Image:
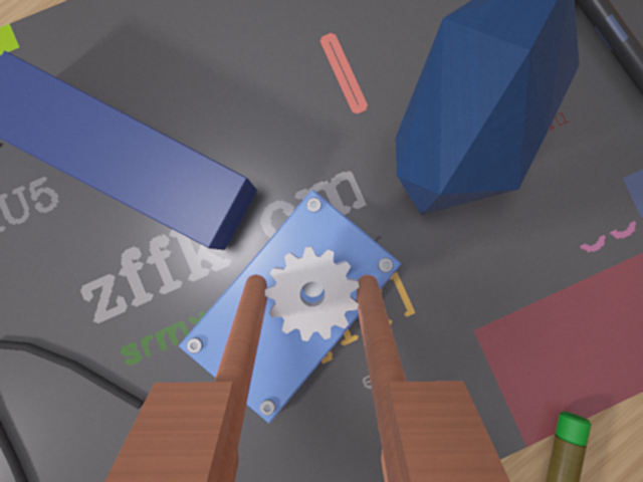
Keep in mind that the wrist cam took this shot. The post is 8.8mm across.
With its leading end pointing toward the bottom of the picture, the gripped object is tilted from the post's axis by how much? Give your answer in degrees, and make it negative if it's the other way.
-4
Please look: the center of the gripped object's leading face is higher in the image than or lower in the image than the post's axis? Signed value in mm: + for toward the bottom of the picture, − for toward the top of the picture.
+1.8
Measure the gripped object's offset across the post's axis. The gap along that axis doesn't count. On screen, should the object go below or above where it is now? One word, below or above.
above
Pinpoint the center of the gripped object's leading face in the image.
(312, 290)
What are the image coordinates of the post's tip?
(312, 285)
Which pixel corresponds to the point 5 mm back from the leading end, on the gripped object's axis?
(312, 292)
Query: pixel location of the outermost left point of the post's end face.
(301, 285)
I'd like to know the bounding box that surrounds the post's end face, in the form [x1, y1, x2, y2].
[301, 274, 323, 296]
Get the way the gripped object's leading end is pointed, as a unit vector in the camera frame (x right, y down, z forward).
[-0.03, -0.02, 1.00]
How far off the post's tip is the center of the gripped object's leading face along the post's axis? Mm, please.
Unclear when looking along the axis: roughly 0 to 16 mm. A look from the side would settle it.
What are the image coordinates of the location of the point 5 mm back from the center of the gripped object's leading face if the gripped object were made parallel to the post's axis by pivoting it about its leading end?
(312, 291)
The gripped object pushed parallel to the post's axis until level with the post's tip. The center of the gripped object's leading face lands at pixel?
(312, 290)
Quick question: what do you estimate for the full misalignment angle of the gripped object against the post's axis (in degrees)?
4
